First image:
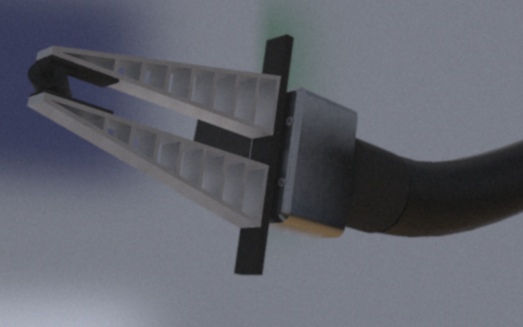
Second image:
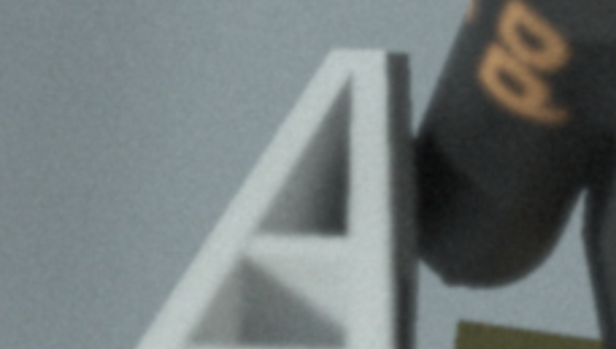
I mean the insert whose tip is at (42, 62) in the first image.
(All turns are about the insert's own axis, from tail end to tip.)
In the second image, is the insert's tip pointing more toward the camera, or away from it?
Away
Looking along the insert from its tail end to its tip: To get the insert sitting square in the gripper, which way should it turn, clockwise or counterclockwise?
Counterclockwise
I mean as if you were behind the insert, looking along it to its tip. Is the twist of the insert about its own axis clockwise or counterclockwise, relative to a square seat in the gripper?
Clockwise
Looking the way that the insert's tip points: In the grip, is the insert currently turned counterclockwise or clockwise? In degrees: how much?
16 degrees clockwise
